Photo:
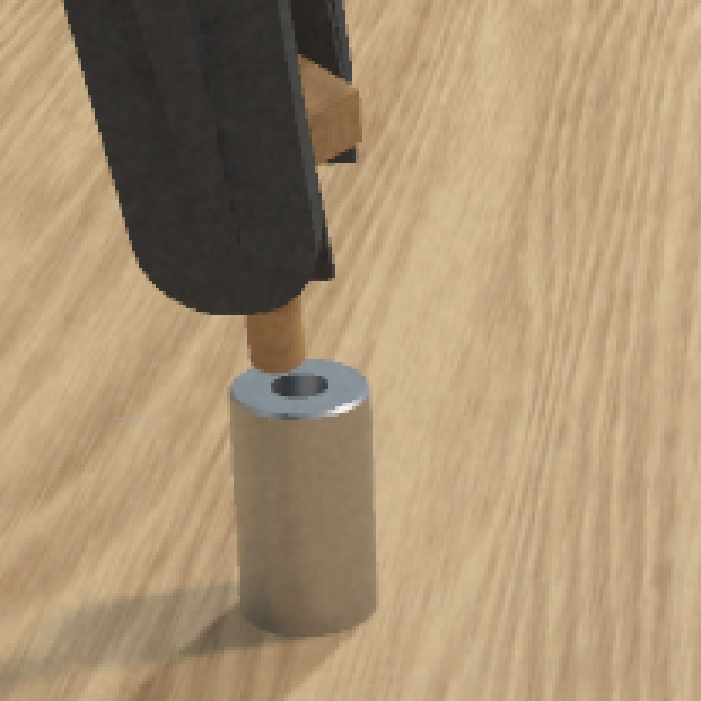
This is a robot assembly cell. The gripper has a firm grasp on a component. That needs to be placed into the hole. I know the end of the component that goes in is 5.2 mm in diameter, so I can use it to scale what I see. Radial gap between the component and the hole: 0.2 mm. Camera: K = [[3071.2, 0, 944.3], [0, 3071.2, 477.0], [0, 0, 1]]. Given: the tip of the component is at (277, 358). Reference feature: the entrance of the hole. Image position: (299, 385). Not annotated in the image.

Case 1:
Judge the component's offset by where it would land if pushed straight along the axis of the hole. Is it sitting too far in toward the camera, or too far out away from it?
Too far in toward the camera

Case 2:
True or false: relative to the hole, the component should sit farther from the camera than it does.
True

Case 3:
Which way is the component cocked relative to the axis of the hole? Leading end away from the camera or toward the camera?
away
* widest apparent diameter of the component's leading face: 57 px
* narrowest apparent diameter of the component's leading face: 35 px
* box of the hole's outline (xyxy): [270, 373, 328, 397]
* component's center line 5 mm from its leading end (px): (274, 316)
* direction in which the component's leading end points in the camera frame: [-0.08, 0.74, 0.67]
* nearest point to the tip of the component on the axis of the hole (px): (297, 339)
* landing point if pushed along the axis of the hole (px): (279, 404)
